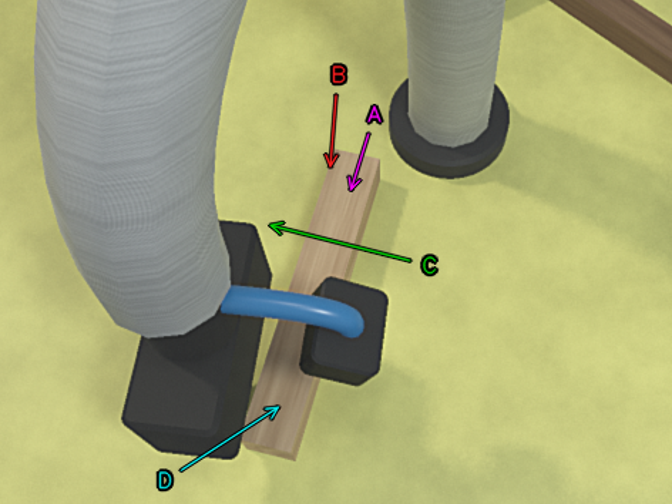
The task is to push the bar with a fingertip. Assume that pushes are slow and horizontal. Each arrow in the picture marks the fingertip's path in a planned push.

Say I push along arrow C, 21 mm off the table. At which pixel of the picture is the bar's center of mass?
(316, 297)

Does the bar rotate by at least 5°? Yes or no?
Yes
